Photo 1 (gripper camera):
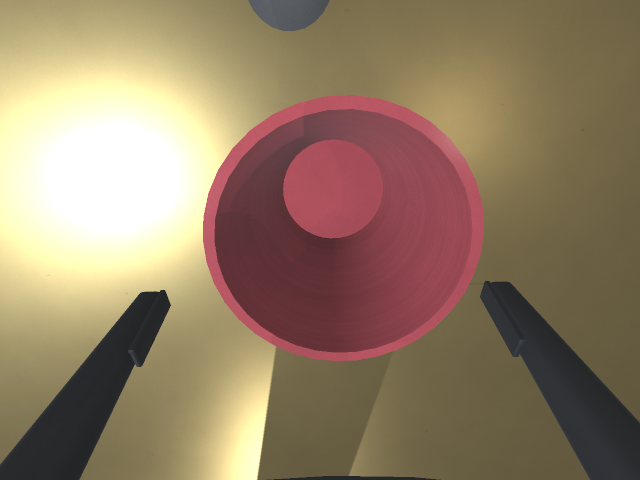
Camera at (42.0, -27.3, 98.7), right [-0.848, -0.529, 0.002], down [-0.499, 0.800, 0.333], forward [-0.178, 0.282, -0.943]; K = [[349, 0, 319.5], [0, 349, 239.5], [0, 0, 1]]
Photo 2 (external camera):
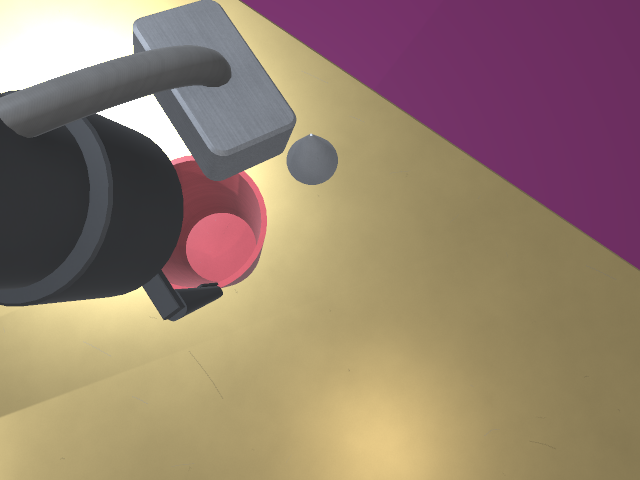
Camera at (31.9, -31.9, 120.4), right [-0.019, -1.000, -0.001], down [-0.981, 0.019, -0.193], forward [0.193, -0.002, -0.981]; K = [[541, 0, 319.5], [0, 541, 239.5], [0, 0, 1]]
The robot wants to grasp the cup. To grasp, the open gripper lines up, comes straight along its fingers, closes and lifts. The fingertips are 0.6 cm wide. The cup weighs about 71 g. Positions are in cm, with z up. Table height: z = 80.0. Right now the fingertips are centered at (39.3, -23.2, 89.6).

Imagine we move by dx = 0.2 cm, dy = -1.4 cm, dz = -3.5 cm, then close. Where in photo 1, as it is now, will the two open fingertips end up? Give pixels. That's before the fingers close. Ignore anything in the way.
(216, 221) and (461, 214)

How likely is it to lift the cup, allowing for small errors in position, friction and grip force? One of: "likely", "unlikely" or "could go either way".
likely
